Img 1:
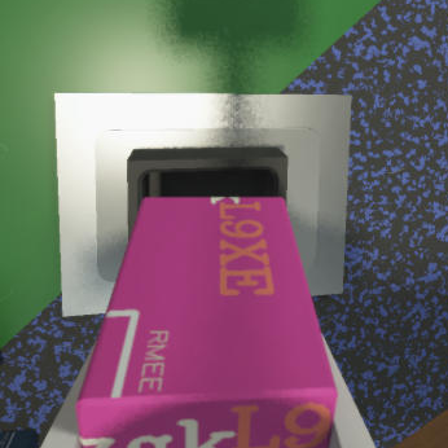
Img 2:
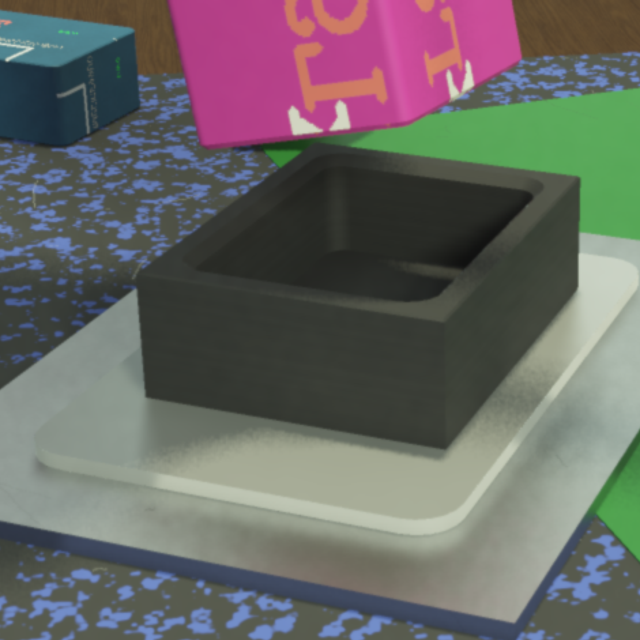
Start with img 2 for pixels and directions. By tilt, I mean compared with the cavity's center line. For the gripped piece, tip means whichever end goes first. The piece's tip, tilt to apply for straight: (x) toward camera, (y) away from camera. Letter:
y
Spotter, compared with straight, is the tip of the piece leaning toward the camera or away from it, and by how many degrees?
Toward the camera, 10°
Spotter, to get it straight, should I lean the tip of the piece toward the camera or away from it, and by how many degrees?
Away from the camera, 10°
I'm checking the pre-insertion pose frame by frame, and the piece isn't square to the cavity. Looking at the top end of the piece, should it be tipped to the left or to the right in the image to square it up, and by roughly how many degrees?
To the right, about 10°
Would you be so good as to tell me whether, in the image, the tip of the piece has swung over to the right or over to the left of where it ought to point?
It has swung 10° over to the right.
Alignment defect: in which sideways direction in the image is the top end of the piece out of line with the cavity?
Left
